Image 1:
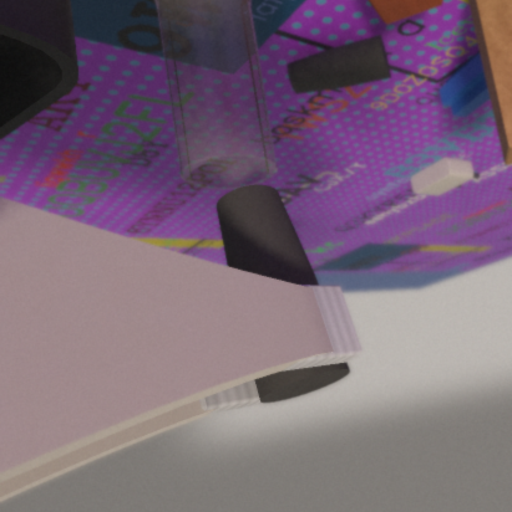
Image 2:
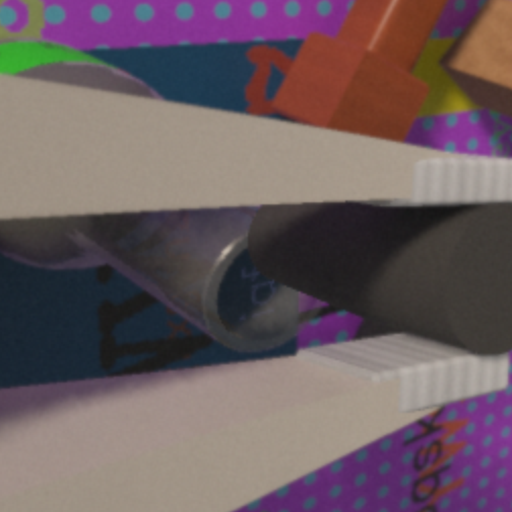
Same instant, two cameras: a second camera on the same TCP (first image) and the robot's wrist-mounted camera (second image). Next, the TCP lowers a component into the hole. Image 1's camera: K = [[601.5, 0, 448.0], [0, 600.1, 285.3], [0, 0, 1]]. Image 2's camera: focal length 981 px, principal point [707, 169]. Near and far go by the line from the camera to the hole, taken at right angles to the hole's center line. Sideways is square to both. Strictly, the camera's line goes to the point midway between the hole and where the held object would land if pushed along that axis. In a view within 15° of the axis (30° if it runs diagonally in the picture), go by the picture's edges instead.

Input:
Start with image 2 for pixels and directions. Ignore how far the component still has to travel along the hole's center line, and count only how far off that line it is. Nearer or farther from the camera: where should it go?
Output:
farther

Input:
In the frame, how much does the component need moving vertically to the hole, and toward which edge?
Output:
7.4 mm, toward the bottom edge

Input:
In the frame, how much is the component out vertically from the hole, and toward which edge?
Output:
7.4 mm, toward the top edge

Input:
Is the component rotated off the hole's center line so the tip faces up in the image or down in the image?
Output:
Down

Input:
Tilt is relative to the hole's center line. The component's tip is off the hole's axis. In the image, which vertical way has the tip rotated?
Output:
Down
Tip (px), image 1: [248, 201]
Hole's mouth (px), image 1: [230, 174]
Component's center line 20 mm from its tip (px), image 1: [275, 287]
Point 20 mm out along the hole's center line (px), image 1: [243, 257]
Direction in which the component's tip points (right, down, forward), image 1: [-0.35, -0.90, 0.25]
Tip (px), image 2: [291, 236]
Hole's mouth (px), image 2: [272, 287]
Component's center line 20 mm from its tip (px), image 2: [385, 255]
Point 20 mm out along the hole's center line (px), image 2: [352, 336]
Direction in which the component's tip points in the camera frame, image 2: [-0.83, -0.08, 0.55]
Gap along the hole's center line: 11.6 mm
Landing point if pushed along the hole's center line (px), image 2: [245, 210]
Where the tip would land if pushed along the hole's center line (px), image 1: [240, 149]

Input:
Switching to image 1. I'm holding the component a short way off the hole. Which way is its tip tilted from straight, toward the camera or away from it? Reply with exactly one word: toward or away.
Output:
away

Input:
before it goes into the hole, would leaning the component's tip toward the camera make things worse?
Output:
no

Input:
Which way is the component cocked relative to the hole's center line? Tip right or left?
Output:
Left
